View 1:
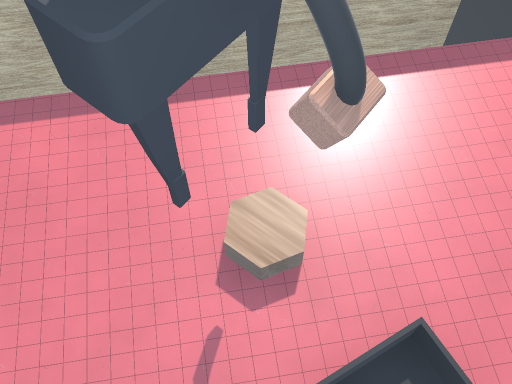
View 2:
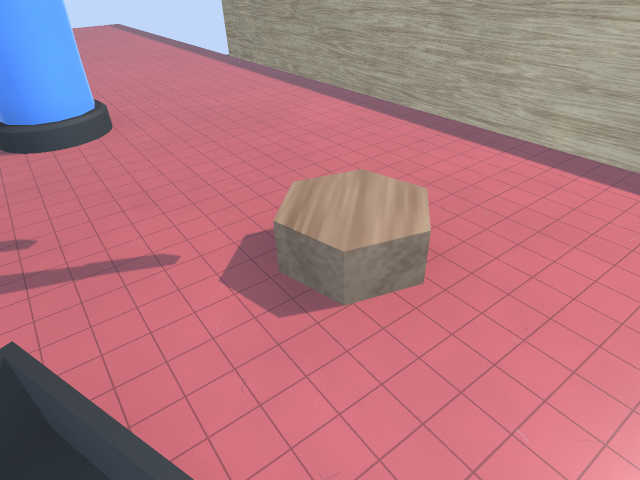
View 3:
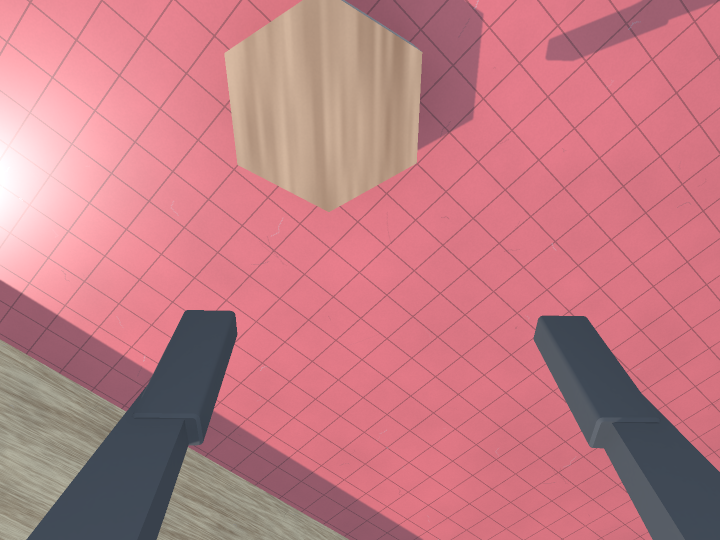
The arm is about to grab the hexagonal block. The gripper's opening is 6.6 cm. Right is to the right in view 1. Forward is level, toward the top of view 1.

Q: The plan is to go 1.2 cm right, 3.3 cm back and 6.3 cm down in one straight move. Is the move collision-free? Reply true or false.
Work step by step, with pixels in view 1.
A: Path of the gripper's tip: (220, 161) to (241, 245)
Height above the table: 11.7 cm to 5.4 cm
Nothing is in the way.
Answer: true
